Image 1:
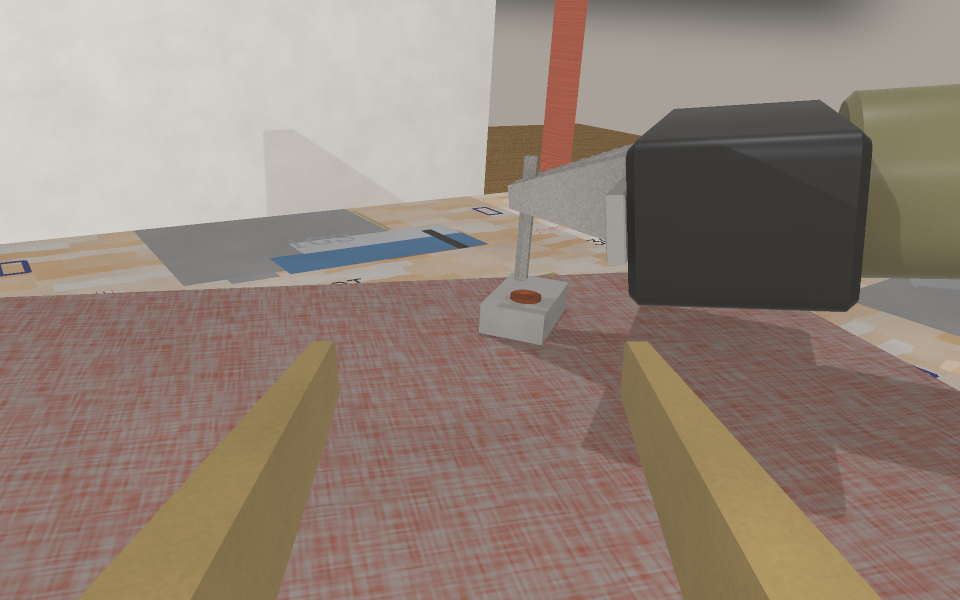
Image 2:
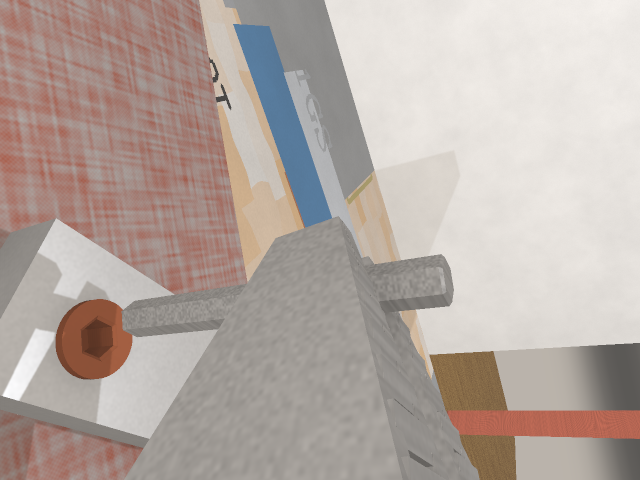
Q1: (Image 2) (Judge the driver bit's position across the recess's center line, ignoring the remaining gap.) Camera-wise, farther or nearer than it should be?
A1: Farther
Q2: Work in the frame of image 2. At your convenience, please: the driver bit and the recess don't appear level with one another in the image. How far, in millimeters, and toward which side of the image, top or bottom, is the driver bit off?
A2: Toward the top, 2.4 mm
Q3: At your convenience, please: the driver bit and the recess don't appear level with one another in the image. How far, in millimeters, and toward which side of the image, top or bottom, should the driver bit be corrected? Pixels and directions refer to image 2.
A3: Toward the bottom, 2.4 mm
